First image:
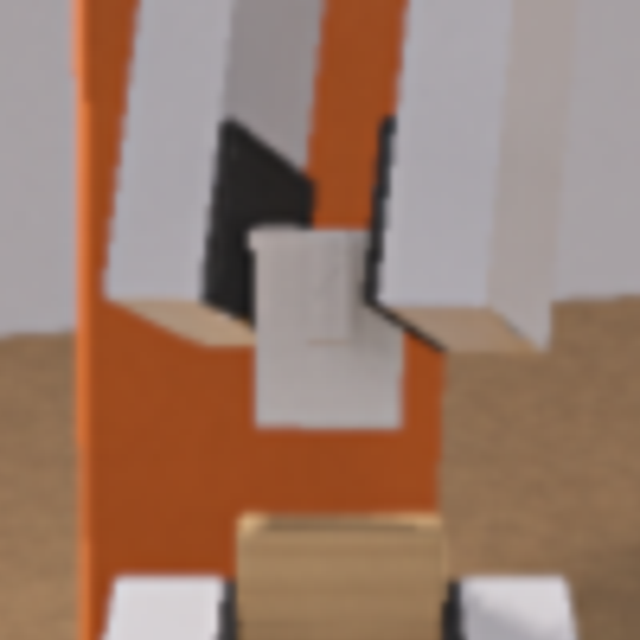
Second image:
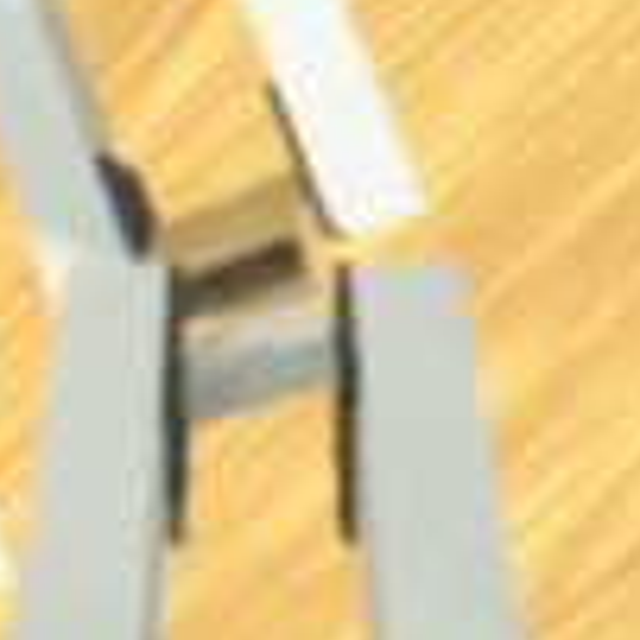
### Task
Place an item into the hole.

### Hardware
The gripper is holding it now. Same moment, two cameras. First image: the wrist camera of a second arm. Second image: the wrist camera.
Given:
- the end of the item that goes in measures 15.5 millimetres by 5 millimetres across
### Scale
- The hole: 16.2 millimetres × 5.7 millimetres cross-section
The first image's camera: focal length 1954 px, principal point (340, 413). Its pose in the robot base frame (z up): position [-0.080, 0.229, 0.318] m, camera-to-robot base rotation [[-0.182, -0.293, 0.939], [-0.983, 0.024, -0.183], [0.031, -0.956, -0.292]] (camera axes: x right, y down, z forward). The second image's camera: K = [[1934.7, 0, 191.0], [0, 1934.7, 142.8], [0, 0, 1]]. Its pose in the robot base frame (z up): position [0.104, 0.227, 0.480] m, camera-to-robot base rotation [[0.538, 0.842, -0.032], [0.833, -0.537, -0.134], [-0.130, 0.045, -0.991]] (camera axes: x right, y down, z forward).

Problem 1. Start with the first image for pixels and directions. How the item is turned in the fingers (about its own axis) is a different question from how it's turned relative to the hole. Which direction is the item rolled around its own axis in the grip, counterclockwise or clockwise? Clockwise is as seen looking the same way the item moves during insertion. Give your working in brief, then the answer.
Across its leading end, its midline runs from (258, 422) to (399, 425)
Square in the fingers, that would run from (264, 419) to (395, 429)
So it's rolled about 17° counterclockwise
Answer: Counterclockwise
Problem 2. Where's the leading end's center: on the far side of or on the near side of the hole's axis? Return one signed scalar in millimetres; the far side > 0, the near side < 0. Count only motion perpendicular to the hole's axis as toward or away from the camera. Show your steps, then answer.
The first image: leading end at (329, 424), hole at (340, 525)
The second image: leading end at (263, 332), hole at (240, 279)
Let g be the gap along the axis, d the offset away from the first image's camera, and s the offset to the right in the first image
s ≈ -1.2 mm
In the first image it looks 11.1 mm out along the axis: 0.98 g + 0.19 d = 11.1
In the second image it looks 6.1 mm out along the axis: 0.25 g + 0.87 d + 0.42 s = 6.1
Solving: g = 10.4 mm, d = 4.6 mm
Answer: 4.6
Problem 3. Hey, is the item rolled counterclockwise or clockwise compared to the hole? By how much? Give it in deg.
4° clockwise
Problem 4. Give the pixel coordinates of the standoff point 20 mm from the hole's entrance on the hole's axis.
(340, 340)
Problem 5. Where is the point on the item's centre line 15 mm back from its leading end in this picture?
(330, 287)
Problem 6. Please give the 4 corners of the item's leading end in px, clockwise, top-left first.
(261, 418), (401, 421), (398, 429), (256, 426)
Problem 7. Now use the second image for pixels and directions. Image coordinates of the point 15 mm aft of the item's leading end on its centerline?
(260, 366)
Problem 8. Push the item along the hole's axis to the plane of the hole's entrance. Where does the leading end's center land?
(263, 308)
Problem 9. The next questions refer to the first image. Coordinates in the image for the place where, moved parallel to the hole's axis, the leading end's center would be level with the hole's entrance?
(329, 517)
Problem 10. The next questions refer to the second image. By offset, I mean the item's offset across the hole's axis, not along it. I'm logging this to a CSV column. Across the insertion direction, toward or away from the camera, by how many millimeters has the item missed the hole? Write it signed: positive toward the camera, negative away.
-3.6
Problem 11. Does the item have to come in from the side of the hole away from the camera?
Yes
